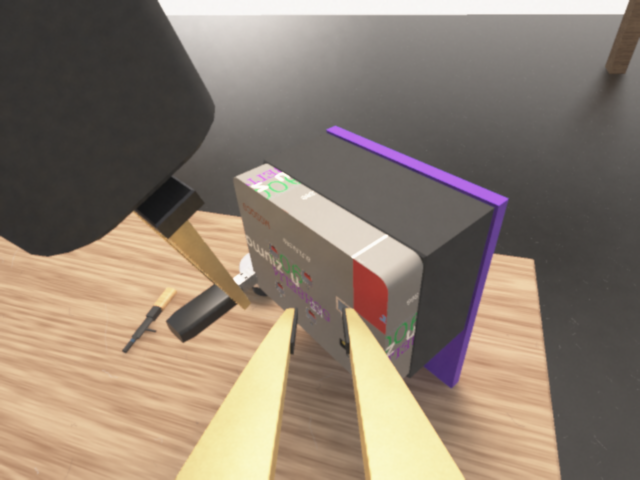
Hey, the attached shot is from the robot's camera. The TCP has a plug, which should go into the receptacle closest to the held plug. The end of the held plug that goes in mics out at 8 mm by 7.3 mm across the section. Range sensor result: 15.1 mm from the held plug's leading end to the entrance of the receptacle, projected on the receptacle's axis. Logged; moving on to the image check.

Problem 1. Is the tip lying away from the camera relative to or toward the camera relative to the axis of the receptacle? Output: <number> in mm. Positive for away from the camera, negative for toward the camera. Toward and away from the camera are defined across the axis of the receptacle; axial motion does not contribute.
5.3
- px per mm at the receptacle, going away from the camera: 0.7
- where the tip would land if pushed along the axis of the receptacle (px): (275, 261)
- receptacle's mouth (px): (273, 251)

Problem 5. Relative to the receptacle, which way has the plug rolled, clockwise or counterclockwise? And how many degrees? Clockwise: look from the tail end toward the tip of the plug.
Hard to tell from this view: probably between 22 degrees clockwise and 10 degrees counterclockwise. I'd look again from closer, or from another side.

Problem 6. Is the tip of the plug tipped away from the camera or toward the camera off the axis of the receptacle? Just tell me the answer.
away

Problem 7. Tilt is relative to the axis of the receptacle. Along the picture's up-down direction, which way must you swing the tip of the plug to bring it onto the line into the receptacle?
Downward

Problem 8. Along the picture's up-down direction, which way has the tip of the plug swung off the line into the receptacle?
Upward
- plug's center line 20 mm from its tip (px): (223, 295)
